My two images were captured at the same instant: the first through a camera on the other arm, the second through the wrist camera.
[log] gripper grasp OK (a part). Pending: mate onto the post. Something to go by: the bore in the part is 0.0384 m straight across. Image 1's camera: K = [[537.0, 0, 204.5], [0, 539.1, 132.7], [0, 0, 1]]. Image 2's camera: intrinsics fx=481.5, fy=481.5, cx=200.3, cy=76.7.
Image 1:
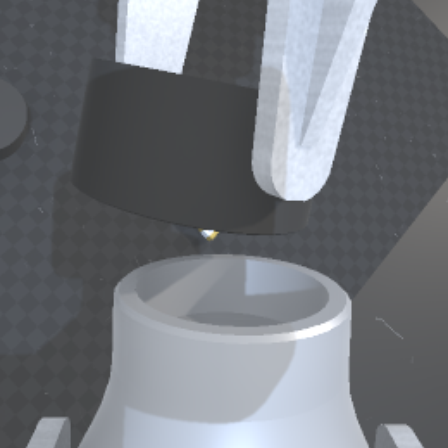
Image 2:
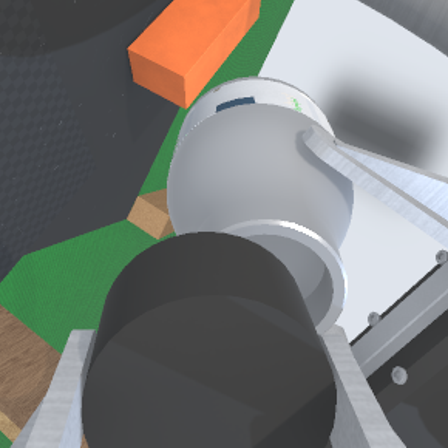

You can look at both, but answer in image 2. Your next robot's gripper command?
Tilt the part's tail end 7 degrees left and 7 degrees away from the camera, pivoting on its leading end. Shift the part 13.8 mm right and 1.4 mm away from the camera. Then guide it straight on.
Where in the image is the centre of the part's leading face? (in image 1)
[189, 196]
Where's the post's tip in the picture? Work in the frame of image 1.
[231, 286]
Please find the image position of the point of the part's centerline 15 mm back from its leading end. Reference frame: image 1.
[205, 115]
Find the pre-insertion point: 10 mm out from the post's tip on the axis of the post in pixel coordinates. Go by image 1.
[233, 225]
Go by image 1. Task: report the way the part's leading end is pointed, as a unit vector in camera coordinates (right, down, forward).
[-0.19, 0.98, 0.08]
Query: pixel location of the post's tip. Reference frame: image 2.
[266, 291]
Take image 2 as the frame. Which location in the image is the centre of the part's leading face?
[204, 325]
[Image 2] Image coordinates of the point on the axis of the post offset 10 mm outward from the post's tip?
[269, 324]
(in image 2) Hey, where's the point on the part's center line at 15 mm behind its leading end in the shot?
[208, 382]
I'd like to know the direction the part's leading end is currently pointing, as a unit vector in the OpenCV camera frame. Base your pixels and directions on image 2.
[-0.05, -0.18, 0.98]
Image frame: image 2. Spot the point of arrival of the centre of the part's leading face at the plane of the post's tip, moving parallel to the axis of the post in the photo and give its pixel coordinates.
[207, 284]
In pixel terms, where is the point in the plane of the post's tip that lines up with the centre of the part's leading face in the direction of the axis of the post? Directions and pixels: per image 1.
[187, 263]
